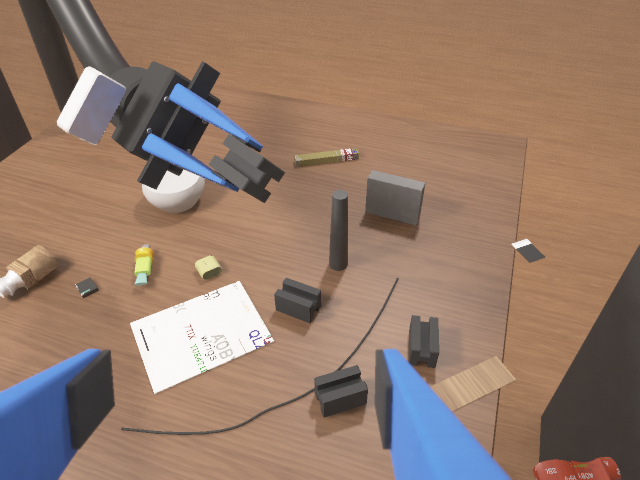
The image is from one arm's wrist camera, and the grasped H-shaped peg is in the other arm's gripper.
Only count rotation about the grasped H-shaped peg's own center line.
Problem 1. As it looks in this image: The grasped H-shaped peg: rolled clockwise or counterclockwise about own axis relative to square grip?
clockwise
